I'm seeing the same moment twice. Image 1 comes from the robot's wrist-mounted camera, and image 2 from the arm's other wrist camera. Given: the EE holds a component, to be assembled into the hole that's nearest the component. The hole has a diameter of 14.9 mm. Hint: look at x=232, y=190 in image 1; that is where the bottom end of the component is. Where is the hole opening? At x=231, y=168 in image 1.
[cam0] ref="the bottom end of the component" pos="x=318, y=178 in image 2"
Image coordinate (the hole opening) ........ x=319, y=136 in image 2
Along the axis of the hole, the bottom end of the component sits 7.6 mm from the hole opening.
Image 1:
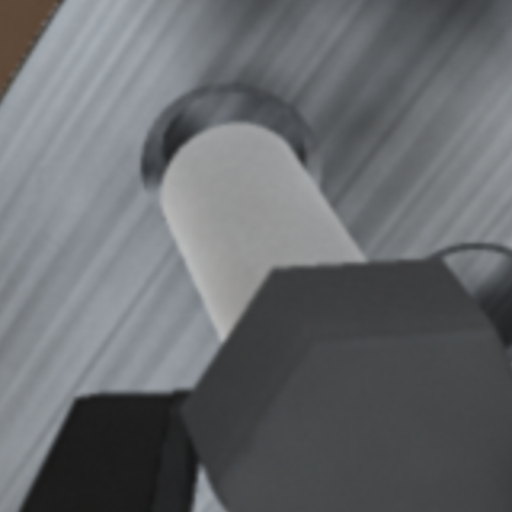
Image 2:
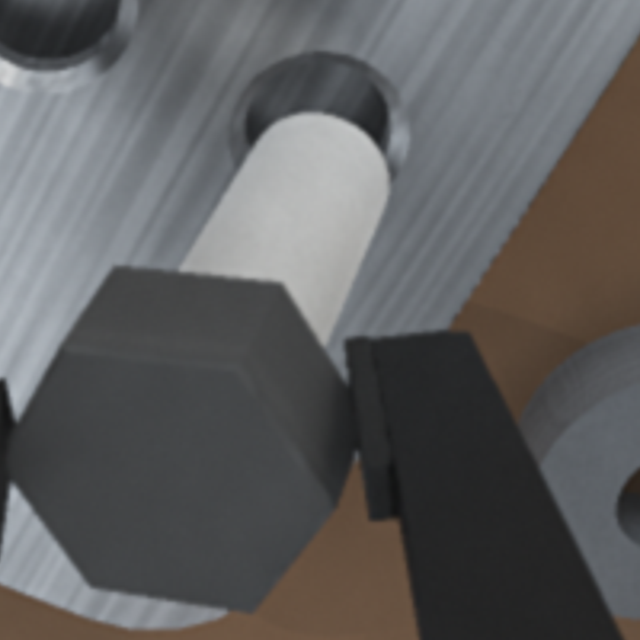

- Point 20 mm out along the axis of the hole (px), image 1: x=213, y=258
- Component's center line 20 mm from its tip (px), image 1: x=284, y=283
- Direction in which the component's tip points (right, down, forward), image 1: [-0.29, -0.51, 0.81]
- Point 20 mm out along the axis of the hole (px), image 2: x=336, y=226
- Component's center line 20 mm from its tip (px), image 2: x=266, y=280
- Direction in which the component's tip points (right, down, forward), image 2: [0.30, -0.53, 0.79]
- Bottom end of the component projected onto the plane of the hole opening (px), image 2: x=313, y=146
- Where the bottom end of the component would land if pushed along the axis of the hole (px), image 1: x=237, y=158

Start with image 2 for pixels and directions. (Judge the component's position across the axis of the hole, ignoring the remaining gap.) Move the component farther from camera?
No

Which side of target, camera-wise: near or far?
Far.

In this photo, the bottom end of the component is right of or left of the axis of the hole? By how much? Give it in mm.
Left, 1 mm
